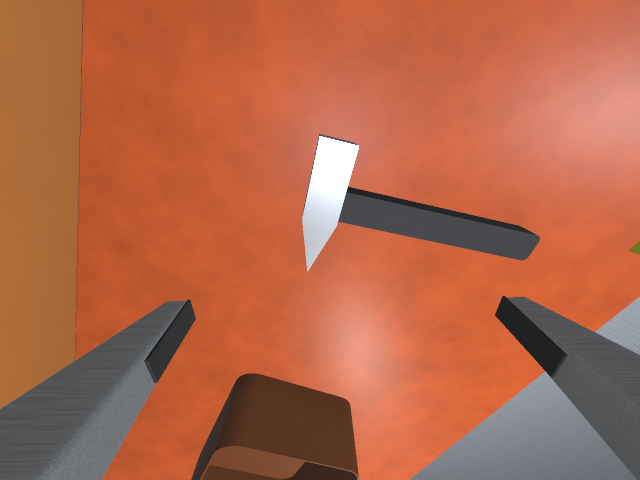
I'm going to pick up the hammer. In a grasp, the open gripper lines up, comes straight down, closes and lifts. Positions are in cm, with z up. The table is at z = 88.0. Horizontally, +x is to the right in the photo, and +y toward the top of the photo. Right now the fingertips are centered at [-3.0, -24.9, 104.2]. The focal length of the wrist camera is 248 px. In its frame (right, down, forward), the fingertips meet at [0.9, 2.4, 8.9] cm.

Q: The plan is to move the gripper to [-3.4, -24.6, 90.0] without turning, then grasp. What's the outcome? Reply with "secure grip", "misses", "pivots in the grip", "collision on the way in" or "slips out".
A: secure grip

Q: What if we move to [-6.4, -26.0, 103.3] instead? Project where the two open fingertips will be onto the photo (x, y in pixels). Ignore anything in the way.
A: [126, 315] and [394, 311]

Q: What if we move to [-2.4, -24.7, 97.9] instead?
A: [251, 230] and [438, 228]
